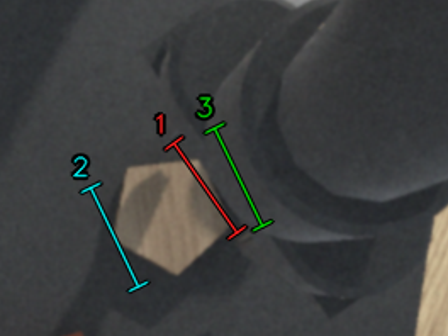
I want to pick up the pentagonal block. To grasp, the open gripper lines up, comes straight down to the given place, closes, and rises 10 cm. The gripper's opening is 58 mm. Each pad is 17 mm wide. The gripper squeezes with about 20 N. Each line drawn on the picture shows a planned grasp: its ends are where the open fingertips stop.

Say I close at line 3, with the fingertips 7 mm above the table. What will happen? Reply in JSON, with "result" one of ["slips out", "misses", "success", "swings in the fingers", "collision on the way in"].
{"result": "misses"}
